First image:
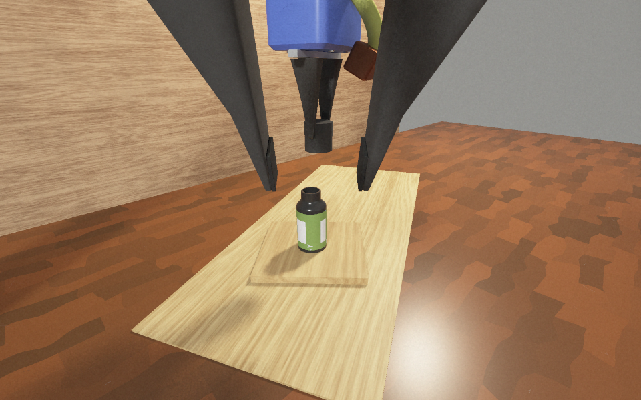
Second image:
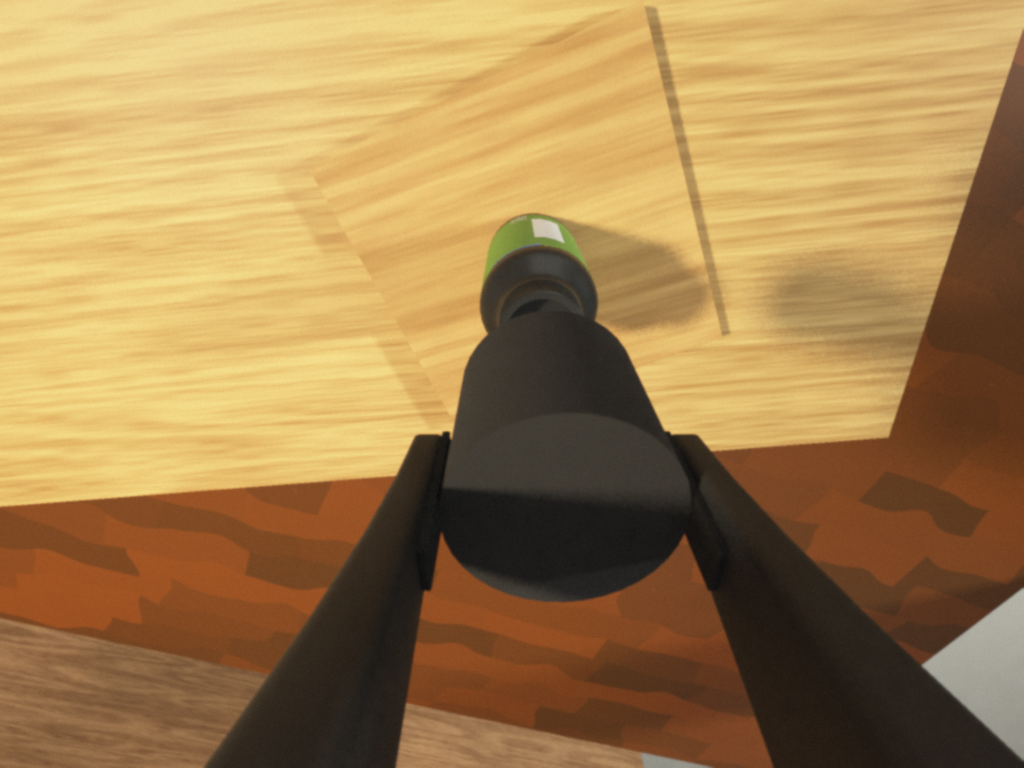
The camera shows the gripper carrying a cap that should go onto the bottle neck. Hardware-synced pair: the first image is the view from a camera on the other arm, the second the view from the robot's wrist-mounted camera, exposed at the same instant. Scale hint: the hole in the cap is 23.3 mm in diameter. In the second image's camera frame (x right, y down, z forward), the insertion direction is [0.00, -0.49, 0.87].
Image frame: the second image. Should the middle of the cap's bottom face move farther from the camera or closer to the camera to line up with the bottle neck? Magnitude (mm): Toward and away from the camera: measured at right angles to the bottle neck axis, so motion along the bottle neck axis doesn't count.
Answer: Farther, 9 mm
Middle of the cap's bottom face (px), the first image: [318, 149]
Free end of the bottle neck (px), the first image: [311, 190]
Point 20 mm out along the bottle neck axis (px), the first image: [310, 172]
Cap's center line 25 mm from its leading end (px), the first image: [318, 125]
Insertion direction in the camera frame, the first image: [0.01, 0.92, 0.39]
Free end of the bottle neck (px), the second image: [542, 333]
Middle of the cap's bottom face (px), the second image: [548, 391]
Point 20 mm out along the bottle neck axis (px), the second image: [547, 370]
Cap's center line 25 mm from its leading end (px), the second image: [561, 498]
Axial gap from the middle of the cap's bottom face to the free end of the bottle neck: 45 mm
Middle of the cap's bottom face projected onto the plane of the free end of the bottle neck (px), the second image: [536, 298]
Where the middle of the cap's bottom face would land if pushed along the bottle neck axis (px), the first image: [319, 190]
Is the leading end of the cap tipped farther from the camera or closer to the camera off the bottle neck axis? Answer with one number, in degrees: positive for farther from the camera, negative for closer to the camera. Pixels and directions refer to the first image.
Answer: 0
